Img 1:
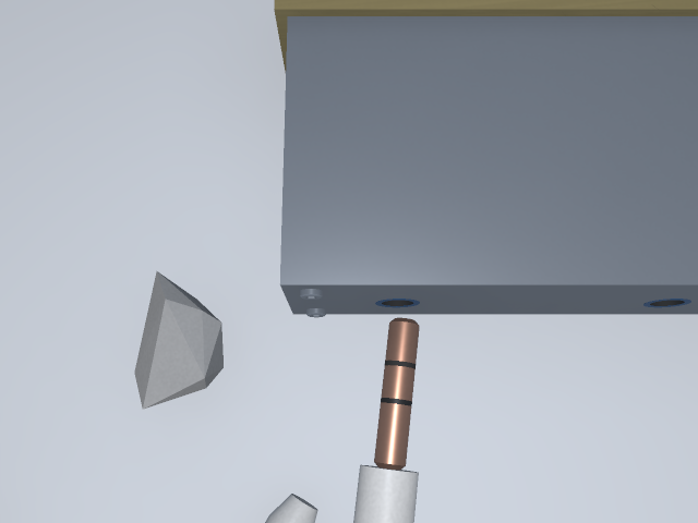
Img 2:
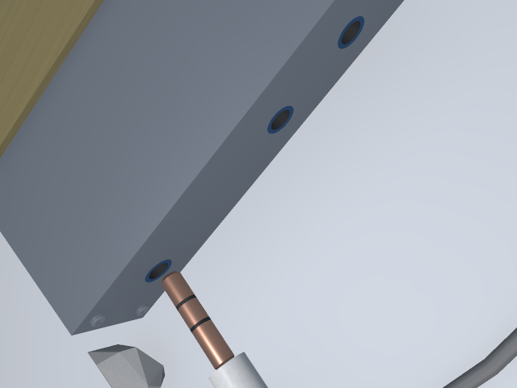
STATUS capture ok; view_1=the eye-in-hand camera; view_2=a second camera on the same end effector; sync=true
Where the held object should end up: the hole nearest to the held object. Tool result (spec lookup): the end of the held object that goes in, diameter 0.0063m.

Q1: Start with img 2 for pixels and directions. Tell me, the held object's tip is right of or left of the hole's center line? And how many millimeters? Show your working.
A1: Tip at [169, 276], hole at [158, 270]
Gap along the axis ≈ 3.5 mm
Pushed straight in, it lands at [161, 267]
Its miss has a component of 5.0 px right
Scale that way ≈ 3.53 px/mm
Offset = 5.0 / 3.53 = 1.4 mm
Answer: right, 1.4 mm
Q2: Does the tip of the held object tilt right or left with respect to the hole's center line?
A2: right
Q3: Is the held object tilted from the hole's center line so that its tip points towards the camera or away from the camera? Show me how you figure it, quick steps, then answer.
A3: If it were straight, the held object would be seen about 69° from end-on
It's seen about 73° from end-on
Its back end leans 73 - 69 = 4° away from the camera, so its tip points towards the camera
Answer: towards
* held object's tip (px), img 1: [404, 320]
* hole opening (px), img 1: [397, 303]
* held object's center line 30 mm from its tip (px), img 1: [389, 468]
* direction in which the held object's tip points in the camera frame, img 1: [0.12, -0.96, 0.26]
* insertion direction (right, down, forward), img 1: [0.00, -0.96, 0.27]
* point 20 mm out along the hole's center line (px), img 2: [200, 322]
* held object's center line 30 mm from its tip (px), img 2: [226, 365]
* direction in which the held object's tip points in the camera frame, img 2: [-0.58, -0.75, 0.33]
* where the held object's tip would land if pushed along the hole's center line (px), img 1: [404, 303]
